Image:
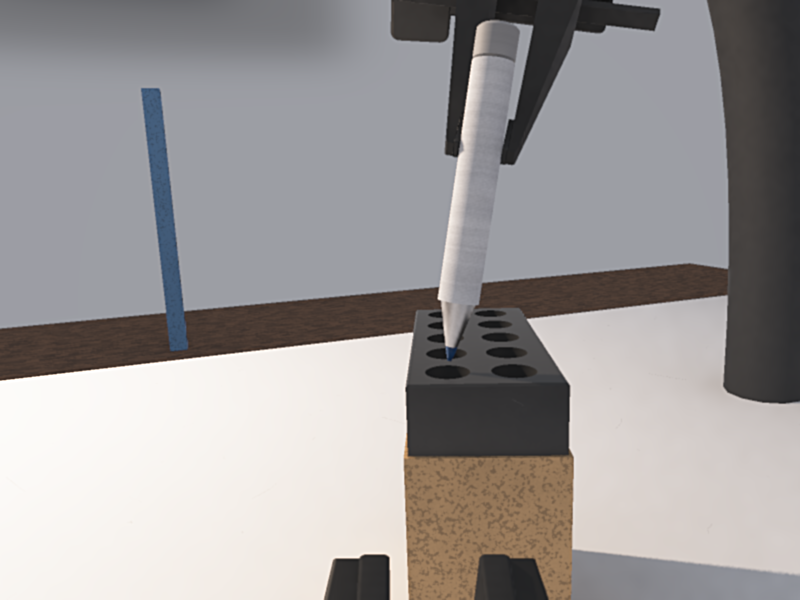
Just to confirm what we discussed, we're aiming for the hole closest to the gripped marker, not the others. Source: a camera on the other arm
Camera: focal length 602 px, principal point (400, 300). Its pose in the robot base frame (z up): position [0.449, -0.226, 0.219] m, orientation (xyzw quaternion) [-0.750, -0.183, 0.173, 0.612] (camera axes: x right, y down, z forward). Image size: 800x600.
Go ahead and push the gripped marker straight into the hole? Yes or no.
No. Tilt the gripped marker's tail end 9 deg to the left and 5 deg toward the viewer, pivoting on its bottom. Shift the gripped marker 1 mm to the left. Then slide it straight in.
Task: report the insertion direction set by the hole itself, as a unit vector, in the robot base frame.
[0.00, 0.00, -1.00]
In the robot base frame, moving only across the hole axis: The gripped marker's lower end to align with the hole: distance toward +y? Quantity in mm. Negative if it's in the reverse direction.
-1
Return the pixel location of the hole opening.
(447, 371)
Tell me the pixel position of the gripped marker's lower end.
(449, 360)
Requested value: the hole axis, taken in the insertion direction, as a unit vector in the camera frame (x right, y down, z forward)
[0.04, 0.98, 0.19]
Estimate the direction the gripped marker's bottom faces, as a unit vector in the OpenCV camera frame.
[-0.13, 0.98, 0.12]
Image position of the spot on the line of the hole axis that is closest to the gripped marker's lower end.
(447, 361)
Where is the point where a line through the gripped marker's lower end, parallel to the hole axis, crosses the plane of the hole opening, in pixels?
(449, 371)
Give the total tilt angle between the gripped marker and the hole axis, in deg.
11 deg
